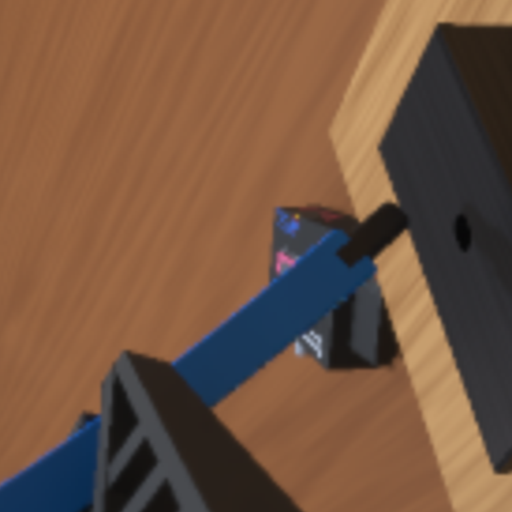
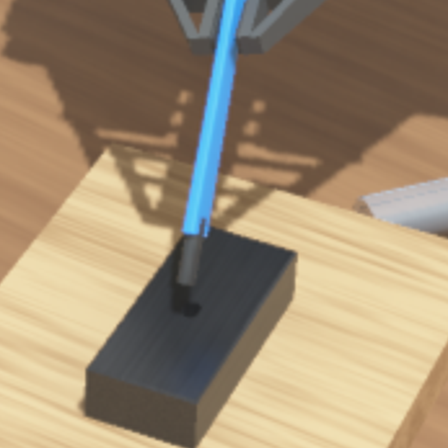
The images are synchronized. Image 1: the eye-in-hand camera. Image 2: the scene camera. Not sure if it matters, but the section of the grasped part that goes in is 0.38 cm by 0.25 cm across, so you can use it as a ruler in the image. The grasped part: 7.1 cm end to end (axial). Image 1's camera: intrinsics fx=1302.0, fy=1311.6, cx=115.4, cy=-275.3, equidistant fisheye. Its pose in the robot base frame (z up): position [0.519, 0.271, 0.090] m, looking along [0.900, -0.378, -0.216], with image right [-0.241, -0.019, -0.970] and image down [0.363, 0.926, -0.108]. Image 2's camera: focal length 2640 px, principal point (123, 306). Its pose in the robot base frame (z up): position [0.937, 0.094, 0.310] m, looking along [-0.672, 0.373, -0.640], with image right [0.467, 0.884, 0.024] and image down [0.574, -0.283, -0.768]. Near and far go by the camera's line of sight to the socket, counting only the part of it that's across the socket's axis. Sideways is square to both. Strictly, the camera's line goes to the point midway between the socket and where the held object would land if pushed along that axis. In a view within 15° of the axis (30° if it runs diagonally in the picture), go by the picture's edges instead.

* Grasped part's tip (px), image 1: (395, 216)
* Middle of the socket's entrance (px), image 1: (462, 232)
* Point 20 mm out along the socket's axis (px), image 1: (282, 238)
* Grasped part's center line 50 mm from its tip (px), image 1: (63, 483)
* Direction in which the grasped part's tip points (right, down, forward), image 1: [0.65, -0.14, 0.75]
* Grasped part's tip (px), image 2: (185, 284)
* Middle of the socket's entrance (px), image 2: (191, 309)
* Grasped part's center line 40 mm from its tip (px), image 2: (227, 50)
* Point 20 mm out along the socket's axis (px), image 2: (196, 217)
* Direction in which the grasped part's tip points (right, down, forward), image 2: [-0.17, 0.98, 0.02]
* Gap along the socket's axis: 7.2 mm
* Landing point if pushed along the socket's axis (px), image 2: (184, 317)
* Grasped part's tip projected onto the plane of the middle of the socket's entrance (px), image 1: (456, 213)
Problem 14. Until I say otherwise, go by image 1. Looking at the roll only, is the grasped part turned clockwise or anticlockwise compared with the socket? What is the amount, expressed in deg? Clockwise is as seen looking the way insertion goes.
Unclear from this view: probably between 15° clockwise and 22° anticlockwise. A closer look or another angle would help.
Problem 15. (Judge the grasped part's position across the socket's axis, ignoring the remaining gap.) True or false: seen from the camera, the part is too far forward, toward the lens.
False
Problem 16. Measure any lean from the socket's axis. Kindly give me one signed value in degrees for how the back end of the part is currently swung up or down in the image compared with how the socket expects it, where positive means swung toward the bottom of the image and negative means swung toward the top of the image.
+25°
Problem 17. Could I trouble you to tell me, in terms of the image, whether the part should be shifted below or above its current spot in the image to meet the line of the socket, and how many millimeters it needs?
Below, 2.0 mm
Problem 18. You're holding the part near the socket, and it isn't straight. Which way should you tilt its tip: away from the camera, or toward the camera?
toward
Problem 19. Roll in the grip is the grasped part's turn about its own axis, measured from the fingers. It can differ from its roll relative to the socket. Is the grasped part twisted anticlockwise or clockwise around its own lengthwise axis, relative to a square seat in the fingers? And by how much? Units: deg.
Hard to tell from this view: somewhere between 40° clockwise and 3° clockwise. A closer look or another angle would help.
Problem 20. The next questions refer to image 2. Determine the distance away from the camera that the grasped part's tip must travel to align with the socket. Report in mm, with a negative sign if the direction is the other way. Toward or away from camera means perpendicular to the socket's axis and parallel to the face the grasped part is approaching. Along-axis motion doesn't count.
+2.0
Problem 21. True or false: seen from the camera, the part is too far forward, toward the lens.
True
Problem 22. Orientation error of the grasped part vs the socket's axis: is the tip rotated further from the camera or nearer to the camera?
Nearer
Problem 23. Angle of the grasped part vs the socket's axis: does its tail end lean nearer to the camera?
No
